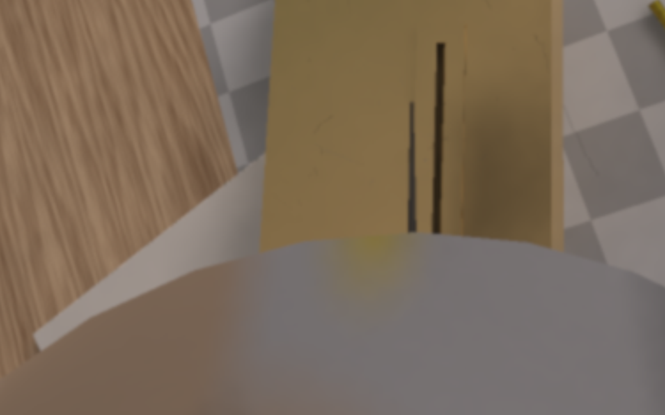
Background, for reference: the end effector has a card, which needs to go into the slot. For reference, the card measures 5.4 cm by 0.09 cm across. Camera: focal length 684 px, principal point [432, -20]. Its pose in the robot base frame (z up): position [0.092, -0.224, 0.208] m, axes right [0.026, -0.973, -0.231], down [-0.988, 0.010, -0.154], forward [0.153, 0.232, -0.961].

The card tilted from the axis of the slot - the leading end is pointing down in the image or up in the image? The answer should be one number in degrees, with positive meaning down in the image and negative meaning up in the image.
-9

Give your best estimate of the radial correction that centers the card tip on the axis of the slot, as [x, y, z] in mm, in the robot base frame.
[14.8, -0.3, 0.0]

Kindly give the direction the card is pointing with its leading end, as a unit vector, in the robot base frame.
[0.15, 0.26, -0.95]

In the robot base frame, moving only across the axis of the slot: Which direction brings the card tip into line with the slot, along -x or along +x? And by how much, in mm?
+x, 15 mm

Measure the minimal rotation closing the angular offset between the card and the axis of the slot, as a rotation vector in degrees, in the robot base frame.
[-15, 8, 0]

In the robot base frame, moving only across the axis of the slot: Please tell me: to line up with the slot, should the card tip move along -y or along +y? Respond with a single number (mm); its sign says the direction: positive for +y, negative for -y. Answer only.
0

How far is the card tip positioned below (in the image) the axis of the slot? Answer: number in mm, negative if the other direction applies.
+15

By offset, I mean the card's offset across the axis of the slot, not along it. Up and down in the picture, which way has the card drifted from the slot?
Down

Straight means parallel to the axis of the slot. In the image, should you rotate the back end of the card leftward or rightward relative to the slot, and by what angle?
Leftward, 15°

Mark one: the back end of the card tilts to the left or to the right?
right
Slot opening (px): [437, 144]
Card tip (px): [409, 218]
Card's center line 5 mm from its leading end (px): [409, 226]
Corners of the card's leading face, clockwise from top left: [409, 107], [413, 107], [409, 329], [406, 329]
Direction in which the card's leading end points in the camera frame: [-0.03, 0.01, 1.00]
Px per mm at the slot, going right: 3.6
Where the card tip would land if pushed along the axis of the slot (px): [435, 201]
